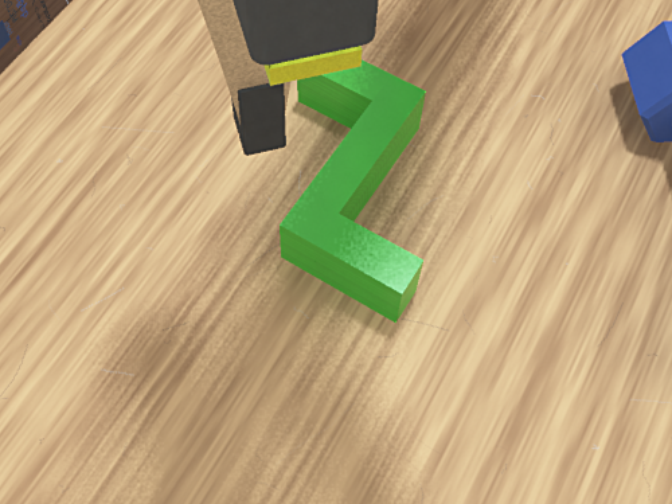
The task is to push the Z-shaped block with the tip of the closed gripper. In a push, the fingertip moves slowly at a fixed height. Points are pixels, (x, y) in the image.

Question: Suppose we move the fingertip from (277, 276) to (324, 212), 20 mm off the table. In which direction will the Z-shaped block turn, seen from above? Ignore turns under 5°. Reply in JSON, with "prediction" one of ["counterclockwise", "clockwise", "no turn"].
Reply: {"prediction": "no turn"}
